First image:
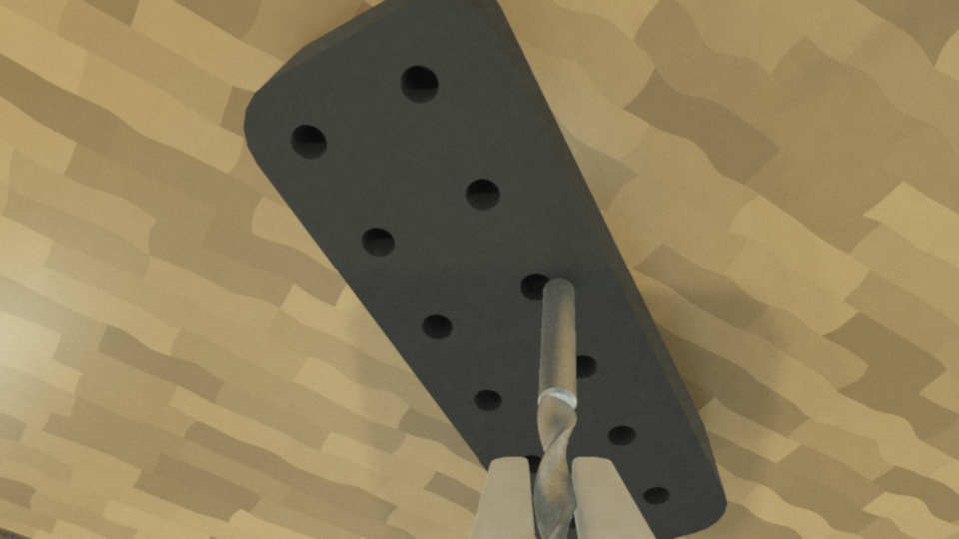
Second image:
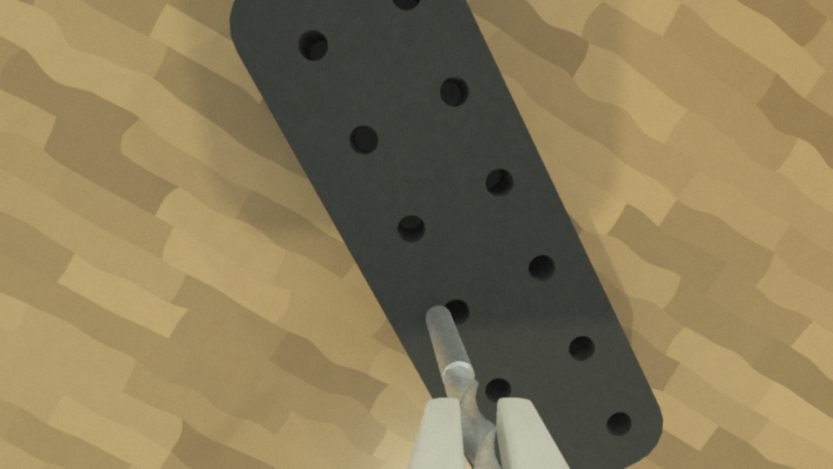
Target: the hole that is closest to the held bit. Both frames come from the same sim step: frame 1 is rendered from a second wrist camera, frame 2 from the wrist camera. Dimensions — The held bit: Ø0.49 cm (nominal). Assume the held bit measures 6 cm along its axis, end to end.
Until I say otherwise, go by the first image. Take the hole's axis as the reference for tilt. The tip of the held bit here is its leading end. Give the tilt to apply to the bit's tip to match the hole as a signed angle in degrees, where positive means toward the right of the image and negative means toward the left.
-3°
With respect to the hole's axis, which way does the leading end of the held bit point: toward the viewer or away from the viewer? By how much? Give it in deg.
1° away
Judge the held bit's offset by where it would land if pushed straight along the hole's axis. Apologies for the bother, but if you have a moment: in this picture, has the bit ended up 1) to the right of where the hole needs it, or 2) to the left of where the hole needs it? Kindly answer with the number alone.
1
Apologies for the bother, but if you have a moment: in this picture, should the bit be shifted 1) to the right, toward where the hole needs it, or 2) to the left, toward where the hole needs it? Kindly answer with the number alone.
2
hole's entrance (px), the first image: [536, 287]
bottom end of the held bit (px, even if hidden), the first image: [559, 289]
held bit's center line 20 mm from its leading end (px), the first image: [558, 370]
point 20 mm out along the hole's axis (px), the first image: [538, 368]
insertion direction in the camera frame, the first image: [0.04, -0.54, 0.84]
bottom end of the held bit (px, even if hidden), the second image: [438, 316]
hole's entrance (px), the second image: [456, 312]
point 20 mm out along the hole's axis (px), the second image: [467, 351]
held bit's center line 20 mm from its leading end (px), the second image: [452, 359]
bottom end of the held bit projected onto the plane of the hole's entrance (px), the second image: [437, 314]
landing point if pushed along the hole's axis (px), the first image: [559, 285]
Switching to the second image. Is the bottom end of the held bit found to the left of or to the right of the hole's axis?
left
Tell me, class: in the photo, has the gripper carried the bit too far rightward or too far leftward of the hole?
It has carried it too far leftward.
